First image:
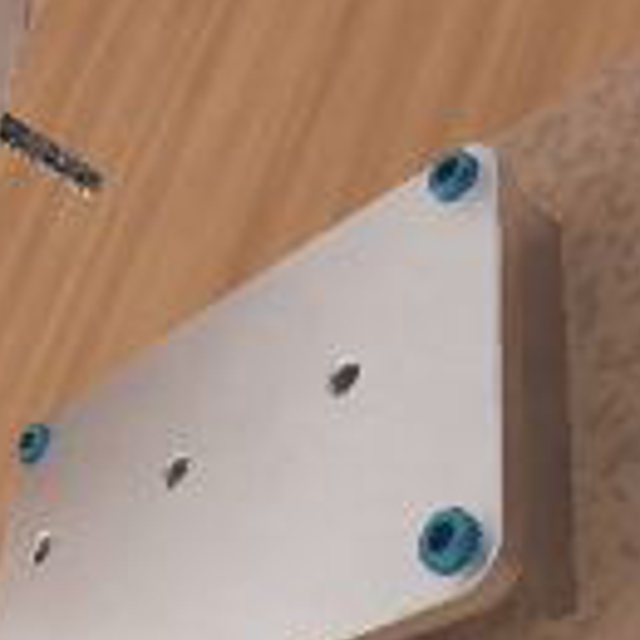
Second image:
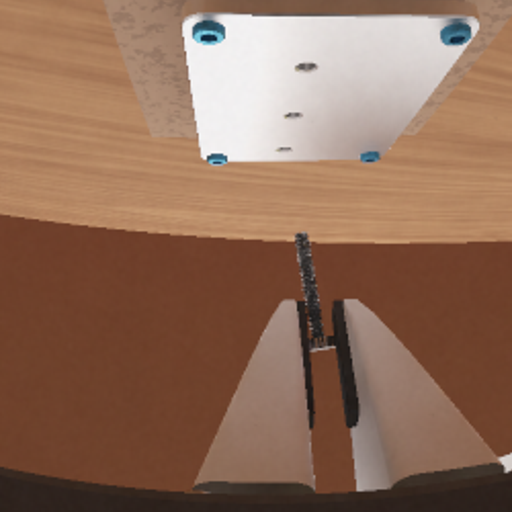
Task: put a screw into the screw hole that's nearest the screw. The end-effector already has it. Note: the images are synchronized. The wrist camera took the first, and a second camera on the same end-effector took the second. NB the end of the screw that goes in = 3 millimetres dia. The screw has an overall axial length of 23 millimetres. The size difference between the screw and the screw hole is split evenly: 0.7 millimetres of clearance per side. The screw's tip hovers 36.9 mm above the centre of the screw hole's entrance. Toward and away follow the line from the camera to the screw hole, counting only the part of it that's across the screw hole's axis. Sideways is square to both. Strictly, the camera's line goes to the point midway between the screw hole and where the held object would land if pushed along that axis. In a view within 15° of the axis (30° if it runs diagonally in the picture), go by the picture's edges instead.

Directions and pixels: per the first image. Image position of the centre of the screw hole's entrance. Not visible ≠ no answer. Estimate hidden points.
(342, 376)

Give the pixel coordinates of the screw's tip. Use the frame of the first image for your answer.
(95, 185)

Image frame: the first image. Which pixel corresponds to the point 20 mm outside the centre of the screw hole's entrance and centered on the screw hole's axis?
(211, 289)

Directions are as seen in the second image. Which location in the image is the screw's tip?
(301, 233)

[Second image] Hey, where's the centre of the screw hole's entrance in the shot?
(306, 67)

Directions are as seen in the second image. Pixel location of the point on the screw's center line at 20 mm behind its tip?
(317, 331)

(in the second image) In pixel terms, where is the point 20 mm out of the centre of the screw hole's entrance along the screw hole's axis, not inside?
(311, 154)

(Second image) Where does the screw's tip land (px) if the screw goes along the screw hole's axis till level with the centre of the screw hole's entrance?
(293, 66)

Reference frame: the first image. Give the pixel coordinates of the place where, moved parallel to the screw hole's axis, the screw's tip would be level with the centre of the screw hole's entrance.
(349, 354)

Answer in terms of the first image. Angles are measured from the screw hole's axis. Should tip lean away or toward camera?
toward

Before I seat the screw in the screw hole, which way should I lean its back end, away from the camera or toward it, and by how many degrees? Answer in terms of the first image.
Away from the camera, by 8 degrees.

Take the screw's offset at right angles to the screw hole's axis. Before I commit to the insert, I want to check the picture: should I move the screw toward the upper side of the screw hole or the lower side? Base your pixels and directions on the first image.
Move it toward the lower side in the picture.

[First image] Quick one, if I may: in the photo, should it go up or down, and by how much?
Down, 3 mm
